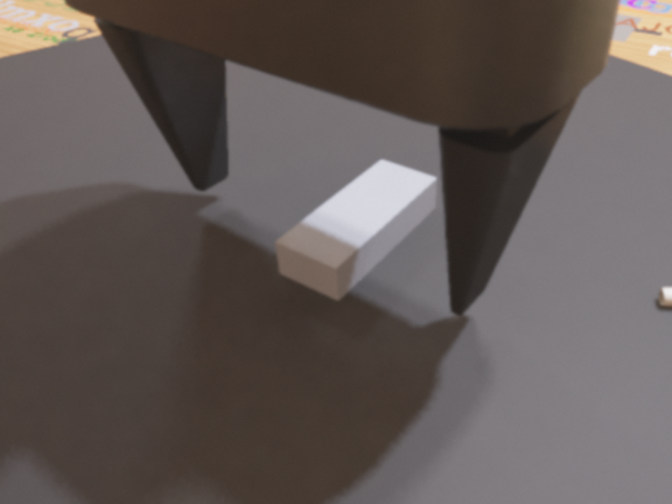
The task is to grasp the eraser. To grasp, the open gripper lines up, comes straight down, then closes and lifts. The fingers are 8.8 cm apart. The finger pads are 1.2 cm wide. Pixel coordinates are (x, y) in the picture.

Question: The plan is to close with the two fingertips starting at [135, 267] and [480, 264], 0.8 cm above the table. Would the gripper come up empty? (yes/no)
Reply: yes
